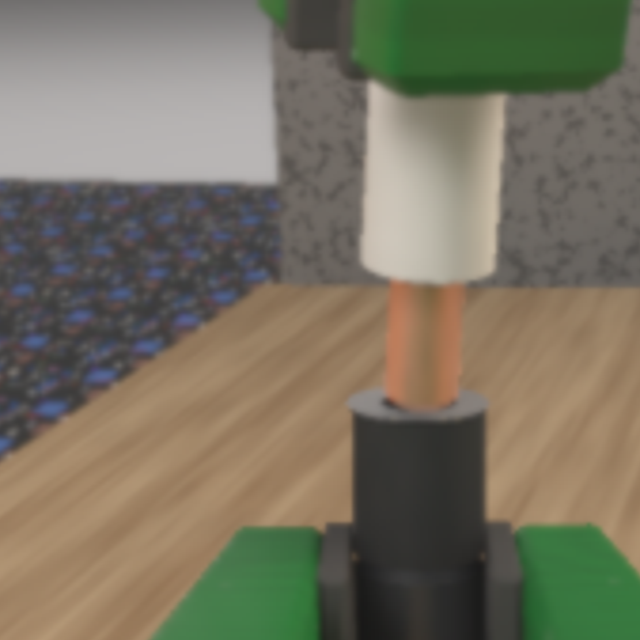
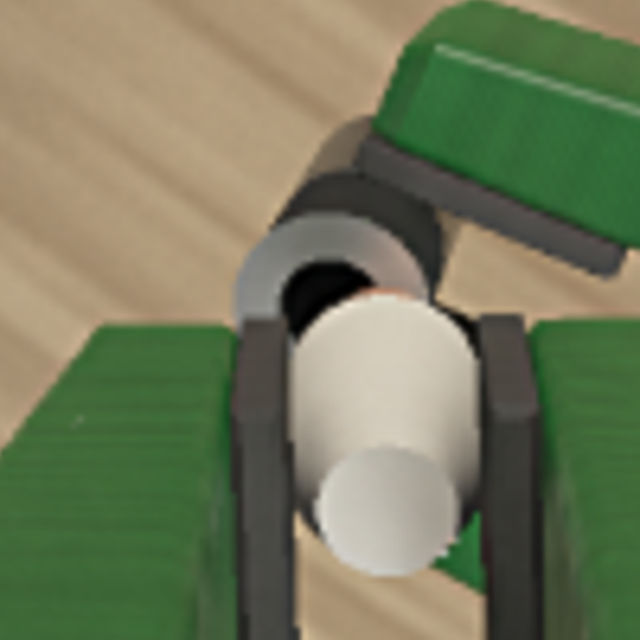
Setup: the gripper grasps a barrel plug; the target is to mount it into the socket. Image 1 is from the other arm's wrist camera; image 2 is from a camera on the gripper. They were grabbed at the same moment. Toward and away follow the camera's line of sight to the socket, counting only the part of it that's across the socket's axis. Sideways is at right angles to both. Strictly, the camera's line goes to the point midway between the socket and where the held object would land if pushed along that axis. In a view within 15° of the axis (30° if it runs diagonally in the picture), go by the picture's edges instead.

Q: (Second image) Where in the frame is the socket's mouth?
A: (331, 308)
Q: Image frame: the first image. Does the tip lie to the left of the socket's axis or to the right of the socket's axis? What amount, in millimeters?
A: right, 0.2 mm
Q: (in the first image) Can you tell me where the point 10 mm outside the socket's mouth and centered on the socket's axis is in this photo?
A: (417, 275)
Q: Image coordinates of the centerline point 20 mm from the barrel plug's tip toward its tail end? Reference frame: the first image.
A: (434, 145)
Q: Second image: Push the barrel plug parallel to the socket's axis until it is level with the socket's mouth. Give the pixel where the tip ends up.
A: (384, 327)
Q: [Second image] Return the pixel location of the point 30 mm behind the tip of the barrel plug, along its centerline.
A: (387, 496)
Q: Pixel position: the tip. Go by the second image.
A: (382, 331)
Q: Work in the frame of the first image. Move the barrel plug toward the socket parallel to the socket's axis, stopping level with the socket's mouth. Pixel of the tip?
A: (420, 412)
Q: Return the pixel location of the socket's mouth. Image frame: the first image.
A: (418, 402)
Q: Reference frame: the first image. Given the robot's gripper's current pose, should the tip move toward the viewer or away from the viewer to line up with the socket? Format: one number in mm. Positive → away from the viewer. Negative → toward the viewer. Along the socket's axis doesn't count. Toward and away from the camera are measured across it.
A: +3.1
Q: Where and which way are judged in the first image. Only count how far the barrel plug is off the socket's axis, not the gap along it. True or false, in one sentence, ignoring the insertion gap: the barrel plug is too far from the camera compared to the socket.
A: False, it is not too far from the camera.
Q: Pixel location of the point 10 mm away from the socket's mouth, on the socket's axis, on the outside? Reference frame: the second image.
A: (307, 357)
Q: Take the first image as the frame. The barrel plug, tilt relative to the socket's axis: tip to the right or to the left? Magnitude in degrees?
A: left, 3.0°
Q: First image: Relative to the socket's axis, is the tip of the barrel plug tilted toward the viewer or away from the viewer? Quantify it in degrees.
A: away, 5.9°
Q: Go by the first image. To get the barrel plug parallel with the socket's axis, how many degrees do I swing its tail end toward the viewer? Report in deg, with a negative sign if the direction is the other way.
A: -5.9
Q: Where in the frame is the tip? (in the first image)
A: (420, 402)
